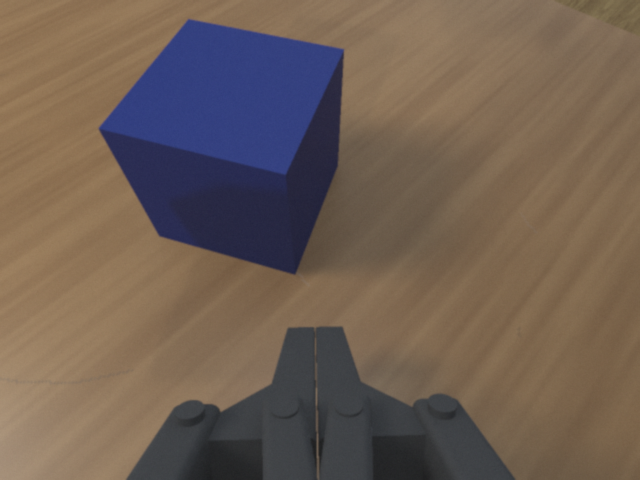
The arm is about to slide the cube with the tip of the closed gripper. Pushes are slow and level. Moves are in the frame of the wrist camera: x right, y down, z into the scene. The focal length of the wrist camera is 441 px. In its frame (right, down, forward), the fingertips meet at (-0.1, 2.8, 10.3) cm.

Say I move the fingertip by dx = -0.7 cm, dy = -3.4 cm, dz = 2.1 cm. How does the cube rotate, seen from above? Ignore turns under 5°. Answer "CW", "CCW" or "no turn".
CCW
